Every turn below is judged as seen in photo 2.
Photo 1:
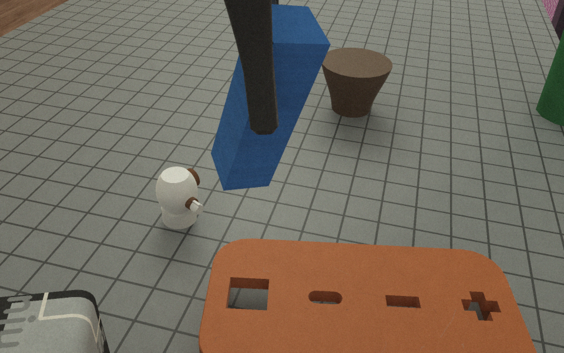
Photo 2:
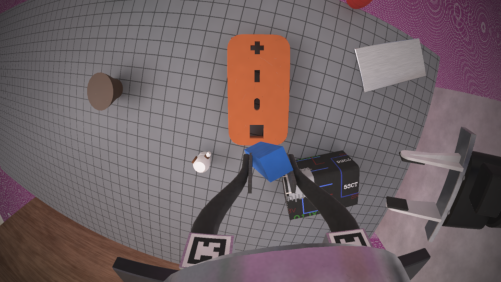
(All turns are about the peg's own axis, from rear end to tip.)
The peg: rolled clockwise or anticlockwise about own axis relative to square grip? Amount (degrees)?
Anticlockwise, 26 deg
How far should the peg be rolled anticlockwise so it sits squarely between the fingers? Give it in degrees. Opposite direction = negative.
-26
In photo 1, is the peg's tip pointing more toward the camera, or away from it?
Away
